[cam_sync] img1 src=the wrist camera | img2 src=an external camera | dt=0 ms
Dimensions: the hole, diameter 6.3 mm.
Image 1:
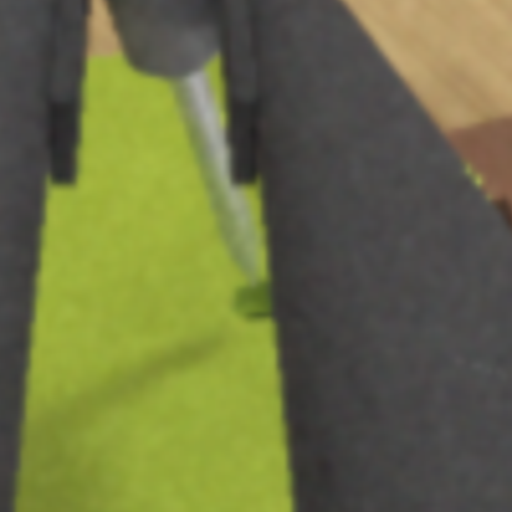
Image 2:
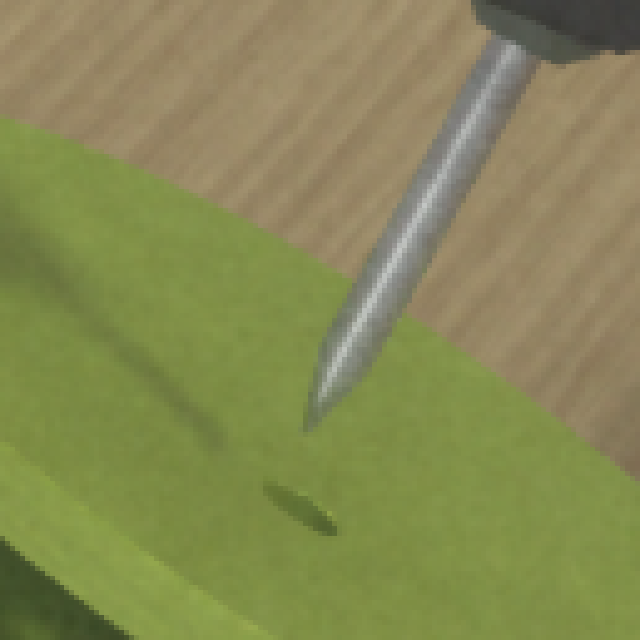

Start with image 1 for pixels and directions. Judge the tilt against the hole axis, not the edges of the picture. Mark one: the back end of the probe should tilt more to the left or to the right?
right
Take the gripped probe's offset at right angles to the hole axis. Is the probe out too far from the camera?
No
